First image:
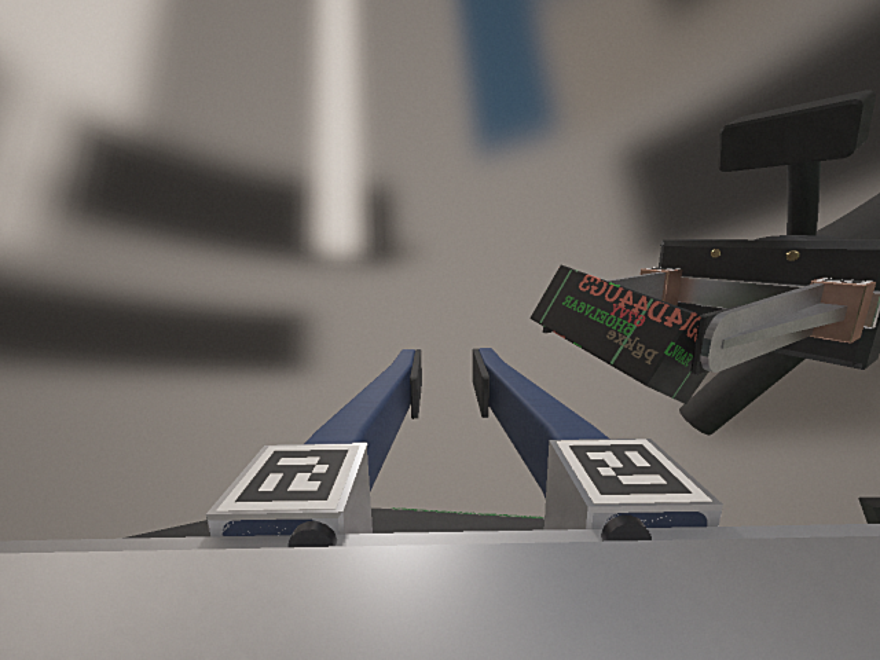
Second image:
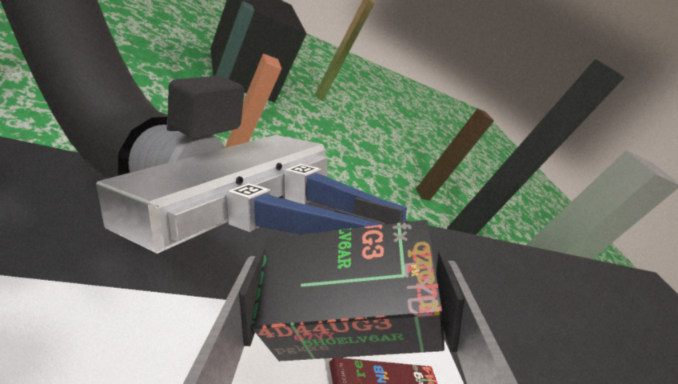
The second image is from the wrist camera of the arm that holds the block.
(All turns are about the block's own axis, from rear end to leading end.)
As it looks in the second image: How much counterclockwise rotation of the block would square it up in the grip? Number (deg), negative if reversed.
-12.2
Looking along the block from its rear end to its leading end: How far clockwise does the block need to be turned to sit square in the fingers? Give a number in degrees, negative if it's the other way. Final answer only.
12.2
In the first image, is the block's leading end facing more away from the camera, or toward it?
toward
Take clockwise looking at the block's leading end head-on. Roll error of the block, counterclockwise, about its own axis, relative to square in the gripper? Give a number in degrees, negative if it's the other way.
-12.2
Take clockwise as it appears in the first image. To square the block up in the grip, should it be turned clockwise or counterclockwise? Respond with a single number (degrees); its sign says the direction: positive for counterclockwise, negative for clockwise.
12.2
